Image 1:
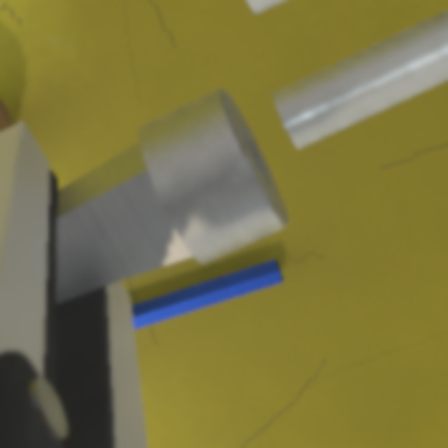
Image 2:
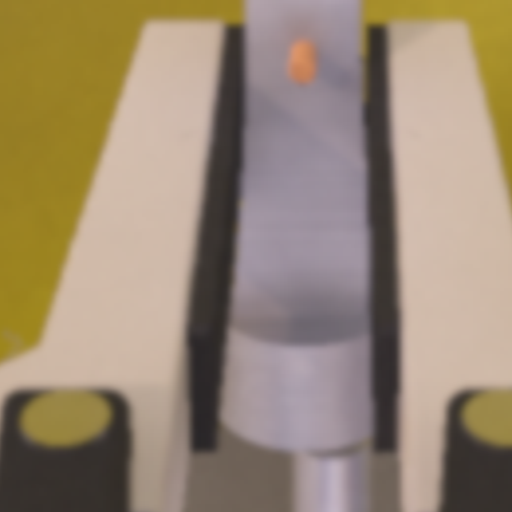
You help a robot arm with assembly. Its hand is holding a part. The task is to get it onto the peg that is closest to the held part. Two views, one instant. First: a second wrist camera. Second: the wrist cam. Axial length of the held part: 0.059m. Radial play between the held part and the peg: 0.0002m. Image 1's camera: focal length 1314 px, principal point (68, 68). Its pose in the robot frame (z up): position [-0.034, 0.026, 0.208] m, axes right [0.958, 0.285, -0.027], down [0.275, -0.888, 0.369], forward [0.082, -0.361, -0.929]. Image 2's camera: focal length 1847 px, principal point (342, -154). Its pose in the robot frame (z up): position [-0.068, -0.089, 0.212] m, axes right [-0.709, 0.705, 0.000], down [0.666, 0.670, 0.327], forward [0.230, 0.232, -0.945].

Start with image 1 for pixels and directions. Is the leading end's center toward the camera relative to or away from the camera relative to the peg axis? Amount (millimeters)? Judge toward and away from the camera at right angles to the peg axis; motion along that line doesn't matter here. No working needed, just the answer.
away, 0.6 mm
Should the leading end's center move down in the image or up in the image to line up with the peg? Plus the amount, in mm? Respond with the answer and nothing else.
up, 1.9 mm
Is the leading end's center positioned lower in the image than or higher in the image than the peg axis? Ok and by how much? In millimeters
lower, 1.9 mm
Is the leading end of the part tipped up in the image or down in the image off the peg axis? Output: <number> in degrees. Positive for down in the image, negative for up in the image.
0
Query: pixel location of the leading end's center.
(255, 155)
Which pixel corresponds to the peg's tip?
(285, 121)
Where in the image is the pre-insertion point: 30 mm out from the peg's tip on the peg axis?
(30, 240)
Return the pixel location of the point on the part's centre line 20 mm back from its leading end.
(86, 234)
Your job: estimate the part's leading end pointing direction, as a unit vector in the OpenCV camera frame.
[0.88, -0.44, -0.20]
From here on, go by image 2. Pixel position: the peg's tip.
(331, 434)
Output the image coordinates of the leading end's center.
(307, 392)
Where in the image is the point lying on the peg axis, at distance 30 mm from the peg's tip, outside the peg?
(331, 105)
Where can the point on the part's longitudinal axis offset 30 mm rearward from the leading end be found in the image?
(304, 56)
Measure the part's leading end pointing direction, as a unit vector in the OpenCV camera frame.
[0.00, 0.95, 0.33]
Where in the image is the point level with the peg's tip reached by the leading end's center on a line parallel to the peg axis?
(307, 436)
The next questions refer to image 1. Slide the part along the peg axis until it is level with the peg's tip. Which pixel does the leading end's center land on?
(293, 138)
